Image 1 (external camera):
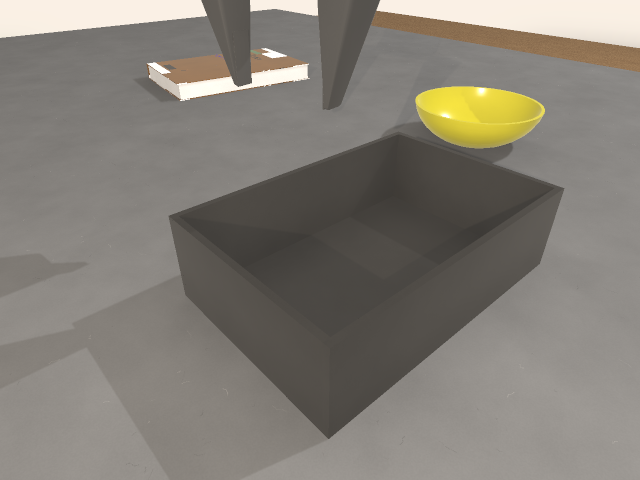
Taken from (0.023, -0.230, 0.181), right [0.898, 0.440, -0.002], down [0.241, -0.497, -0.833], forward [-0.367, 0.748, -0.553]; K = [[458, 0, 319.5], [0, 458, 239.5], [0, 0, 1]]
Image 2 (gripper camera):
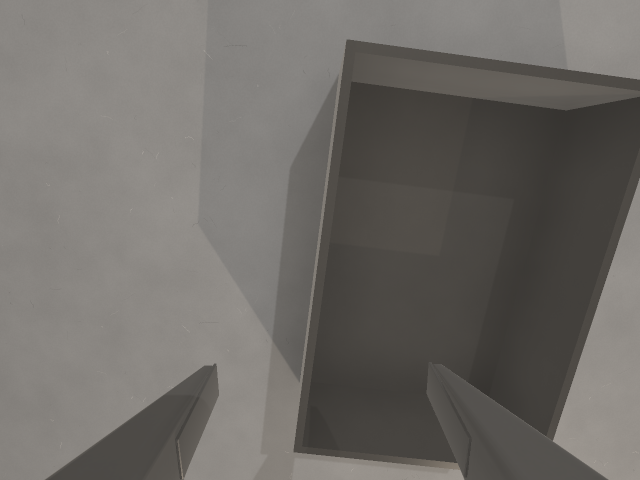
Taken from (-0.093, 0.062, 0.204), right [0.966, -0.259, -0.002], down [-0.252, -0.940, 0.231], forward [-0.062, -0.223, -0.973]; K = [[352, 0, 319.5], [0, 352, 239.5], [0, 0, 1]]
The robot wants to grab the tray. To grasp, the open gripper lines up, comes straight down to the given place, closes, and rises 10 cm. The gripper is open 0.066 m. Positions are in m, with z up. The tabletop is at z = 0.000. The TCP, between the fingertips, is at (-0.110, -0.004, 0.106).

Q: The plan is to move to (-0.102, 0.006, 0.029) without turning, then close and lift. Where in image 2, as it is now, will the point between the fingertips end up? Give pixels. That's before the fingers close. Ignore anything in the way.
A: (332, 267)

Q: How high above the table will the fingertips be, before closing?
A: 0.029 m

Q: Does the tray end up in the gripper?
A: Yes.

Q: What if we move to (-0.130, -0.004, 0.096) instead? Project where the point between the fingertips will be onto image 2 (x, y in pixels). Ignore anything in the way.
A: (267, 374)

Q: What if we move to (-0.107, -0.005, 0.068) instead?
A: (329, 321)

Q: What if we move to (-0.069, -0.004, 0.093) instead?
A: (437, 328)

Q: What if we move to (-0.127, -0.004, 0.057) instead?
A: (285, 320)

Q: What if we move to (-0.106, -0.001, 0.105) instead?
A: (332, 365)

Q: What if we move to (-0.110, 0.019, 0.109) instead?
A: (302, 319)

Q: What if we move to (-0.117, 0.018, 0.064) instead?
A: (293, 276)

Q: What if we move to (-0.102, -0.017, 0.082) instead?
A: (349, 363)
